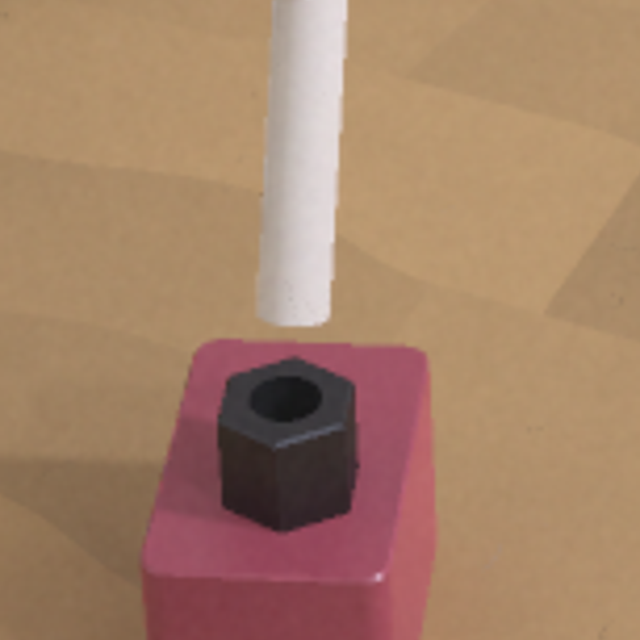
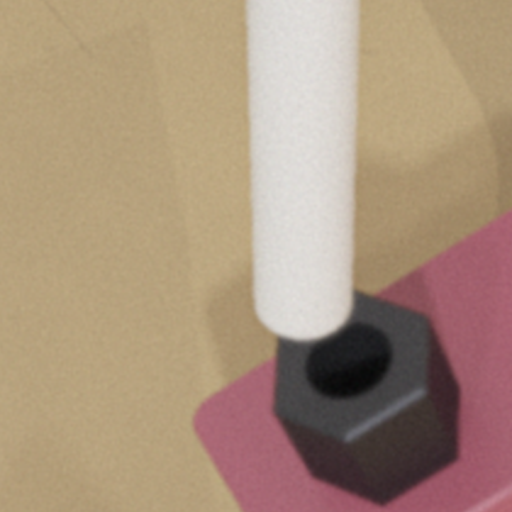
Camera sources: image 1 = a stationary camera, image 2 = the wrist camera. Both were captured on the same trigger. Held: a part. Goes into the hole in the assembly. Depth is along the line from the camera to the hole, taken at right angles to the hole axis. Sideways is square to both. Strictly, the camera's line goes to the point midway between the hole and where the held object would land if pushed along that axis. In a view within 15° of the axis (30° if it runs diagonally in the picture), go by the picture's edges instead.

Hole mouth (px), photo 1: (285,398)
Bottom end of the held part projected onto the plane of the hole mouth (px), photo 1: (298,406)
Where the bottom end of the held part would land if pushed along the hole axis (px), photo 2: (345,380)
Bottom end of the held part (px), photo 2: (303,301)
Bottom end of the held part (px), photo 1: (292,314)
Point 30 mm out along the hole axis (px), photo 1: (271,168)
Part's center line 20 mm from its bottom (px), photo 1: (302,133)

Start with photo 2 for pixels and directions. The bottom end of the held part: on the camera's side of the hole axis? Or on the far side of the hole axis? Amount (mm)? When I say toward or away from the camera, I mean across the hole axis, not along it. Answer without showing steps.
Camera's side, 1.7 mm

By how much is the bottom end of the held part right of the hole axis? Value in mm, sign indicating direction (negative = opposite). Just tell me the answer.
-1.1

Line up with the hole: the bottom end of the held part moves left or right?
Right
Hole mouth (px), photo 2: (348,360)
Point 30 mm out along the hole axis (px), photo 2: (237,147)
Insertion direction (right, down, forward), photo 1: [0.03, 0.89, 0.45]

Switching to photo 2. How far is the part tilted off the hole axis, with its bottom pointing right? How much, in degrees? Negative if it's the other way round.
-18

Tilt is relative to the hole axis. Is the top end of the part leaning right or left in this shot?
Right.
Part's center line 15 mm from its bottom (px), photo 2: (303,172)

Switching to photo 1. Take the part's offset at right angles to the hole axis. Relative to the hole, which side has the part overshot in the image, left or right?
Right

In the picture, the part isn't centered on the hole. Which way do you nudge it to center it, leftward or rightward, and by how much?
Leftward, 1.3 mm
